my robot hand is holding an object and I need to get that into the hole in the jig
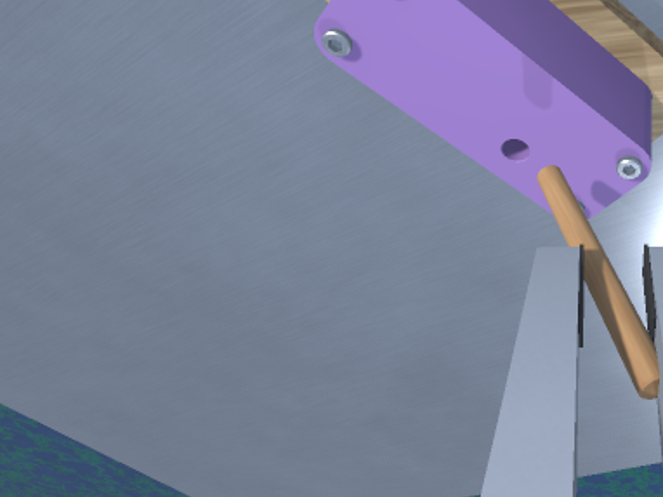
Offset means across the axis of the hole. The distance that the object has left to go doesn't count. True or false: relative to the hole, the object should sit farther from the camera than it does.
True
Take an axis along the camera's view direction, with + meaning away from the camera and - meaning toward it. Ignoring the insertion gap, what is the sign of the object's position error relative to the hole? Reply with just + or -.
-
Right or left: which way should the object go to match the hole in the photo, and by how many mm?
Left, 8.3 mm
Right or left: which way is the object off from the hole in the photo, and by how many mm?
Right, 8.3 mm
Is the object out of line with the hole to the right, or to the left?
right
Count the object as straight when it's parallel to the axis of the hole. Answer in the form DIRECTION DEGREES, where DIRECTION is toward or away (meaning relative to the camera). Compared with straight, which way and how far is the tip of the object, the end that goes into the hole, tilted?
away 11
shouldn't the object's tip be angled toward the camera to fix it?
yes
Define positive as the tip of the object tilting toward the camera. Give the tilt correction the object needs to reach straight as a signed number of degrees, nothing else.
11
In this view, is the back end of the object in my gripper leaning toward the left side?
No
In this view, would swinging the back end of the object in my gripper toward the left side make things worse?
No
